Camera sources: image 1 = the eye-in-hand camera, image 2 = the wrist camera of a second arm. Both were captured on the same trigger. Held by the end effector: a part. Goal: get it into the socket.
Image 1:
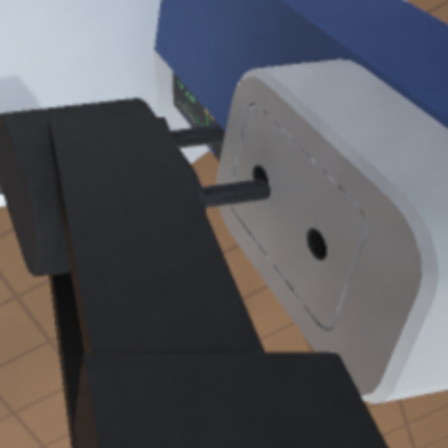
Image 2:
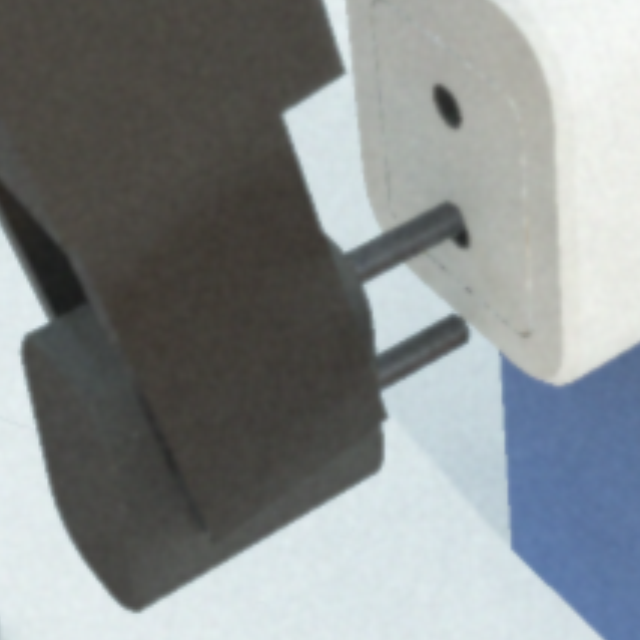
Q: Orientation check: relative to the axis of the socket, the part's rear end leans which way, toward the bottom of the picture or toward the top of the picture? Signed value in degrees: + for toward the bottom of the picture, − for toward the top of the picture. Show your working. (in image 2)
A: Leading end at (459, 272)
50 mm back along its center line: (95, 469)
If it were straight, that would be at (95, 469)
The difference has a component of 0.0 px toward the bottom of the picture
At about 8.94 px/mm, that's 0.0 / 8.94 = 0.0 mm
Its rear end leans asin(0.0 / 50) = 0° that way
Answer: 0
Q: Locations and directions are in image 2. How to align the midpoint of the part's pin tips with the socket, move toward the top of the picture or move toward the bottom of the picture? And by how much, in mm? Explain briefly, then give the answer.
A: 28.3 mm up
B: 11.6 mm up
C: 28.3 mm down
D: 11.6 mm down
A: Leading end at (459, 272), socket at (451, 168)
Gap along the axis ≈ 0.1 mm
Pushed straight in, it lands at (460, 271)
Its miss has a component of 95.1 px toward the bottom of the picture
Scale that way ≈ 8.2 px/mm
Offset = 95.1 / 8.2 = 11.6 mm
Answer: B
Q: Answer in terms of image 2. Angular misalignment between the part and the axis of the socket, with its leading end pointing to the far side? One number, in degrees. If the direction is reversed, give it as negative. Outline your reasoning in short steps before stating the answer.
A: If it were straight, the part would be seen about 66° from end-on
It's seen about 66° from end-on
Its rear end leans 66 - 66 = 0°
Answer: 0
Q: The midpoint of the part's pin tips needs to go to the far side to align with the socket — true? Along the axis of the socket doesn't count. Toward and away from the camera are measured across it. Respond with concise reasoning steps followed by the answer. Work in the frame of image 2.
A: Image 2: leading end at (459, 272), socket at (451, 168)
Image 1: leading end at (242, 159), socket at (286, 209)
Let g be the gap along the axis, d the offset away from image 2's camera, and s the offset downward in image 2
s ≈ 11.6 mm
In image 2 it looks 4.9 mm out along the axis: 0.91 g + 0.42 d - 0.01 s = 4.9
In image 1 it looks -11.7 mm across the axis (down is positive): -1.0 d - 0.01 s = -11.7
Solving: g = 0.2 mm, d = 11.6 mm
Answer: no
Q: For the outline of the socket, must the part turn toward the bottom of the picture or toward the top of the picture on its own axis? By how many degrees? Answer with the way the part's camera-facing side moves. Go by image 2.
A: 1° up
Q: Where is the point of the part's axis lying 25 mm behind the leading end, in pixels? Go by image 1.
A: (135, 173)
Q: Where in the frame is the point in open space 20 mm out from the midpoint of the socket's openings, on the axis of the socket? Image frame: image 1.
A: (193, 223)
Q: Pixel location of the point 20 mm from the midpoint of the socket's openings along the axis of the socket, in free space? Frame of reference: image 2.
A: (309, 241)
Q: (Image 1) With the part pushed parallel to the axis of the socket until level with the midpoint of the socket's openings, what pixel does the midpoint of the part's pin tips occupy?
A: (242, 159)
